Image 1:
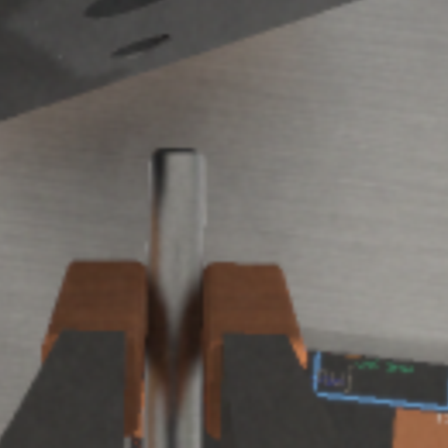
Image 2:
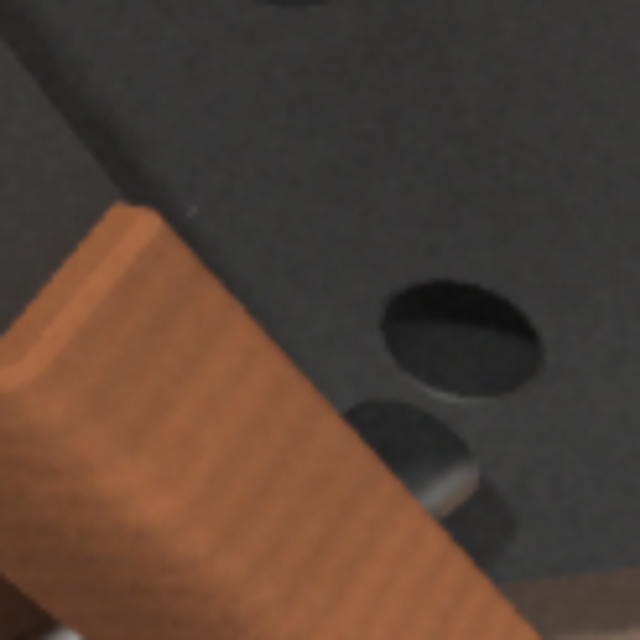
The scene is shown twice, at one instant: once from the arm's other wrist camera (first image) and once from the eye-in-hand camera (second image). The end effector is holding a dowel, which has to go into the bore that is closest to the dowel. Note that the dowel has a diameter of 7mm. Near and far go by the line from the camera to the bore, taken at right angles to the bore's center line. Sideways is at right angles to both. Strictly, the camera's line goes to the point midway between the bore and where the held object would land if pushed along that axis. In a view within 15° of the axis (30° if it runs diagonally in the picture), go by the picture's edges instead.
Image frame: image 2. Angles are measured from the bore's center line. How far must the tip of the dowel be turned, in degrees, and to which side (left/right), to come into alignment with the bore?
16 degrees, left

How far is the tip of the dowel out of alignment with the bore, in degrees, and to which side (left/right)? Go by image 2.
16 degrees, right

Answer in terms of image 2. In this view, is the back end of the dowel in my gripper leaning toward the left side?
Yes
